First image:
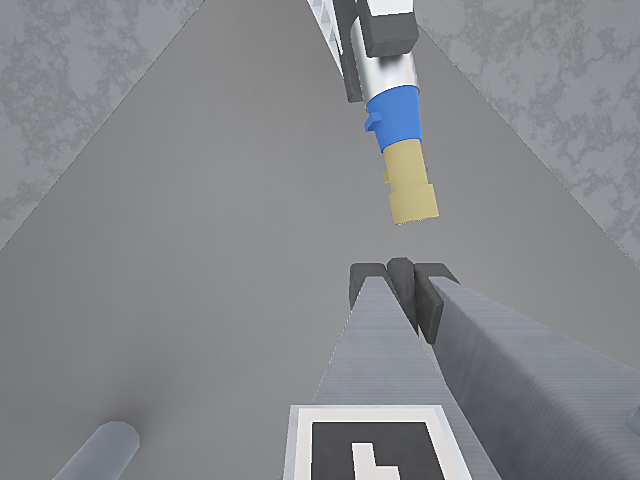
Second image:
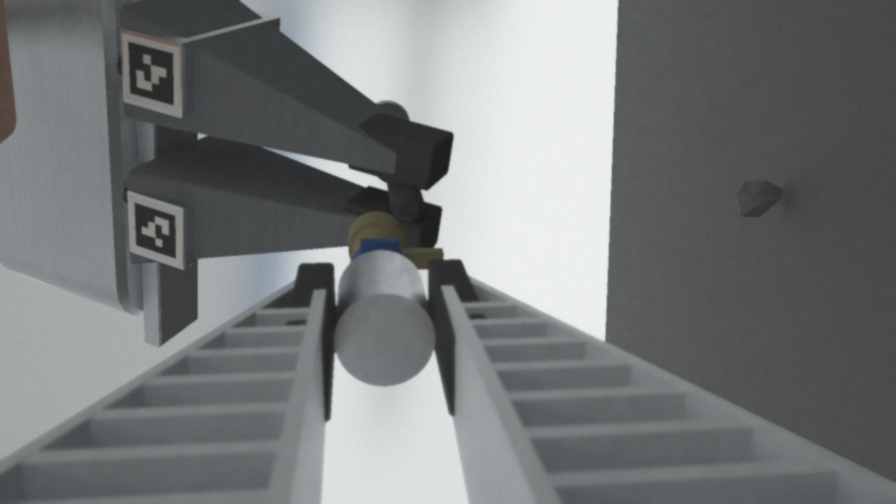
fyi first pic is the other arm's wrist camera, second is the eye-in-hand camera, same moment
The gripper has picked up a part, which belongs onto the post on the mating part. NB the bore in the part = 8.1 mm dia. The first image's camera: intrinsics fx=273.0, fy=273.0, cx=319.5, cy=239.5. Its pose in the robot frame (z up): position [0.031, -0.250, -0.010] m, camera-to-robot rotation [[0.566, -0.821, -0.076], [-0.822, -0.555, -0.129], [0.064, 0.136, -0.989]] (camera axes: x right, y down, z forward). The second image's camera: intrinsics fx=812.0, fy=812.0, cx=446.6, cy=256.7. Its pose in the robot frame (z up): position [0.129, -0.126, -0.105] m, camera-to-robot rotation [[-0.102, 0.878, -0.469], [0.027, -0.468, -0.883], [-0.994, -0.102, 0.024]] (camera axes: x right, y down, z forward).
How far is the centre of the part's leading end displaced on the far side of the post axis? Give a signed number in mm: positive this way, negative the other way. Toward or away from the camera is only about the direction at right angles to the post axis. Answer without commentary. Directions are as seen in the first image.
-6.3
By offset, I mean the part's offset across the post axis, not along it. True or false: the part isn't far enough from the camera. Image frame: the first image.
True
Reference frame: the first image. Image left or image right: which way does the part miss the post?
Image right
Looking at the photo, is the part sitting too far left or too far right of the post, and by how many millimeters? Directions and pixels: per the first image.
Too far right, 5.6 mm
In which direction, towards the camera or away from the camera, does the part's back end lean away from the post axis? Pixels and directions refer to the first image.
towards
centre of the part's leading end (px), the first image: [416, 220]
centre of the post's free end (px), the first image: [399, 257]
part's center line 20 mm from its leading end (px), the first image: [402, 151]
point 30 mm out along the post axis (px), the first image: [391, 161]
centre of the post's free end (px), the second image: [408, 208]
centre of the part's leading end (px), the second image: [376, 237]
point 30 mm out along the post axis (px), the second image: [423, 265]
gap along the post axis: 10.1 mm
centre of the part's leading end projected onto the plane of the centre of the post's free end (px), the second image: [373, 220]
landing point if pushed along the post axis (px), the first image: [419, 256]
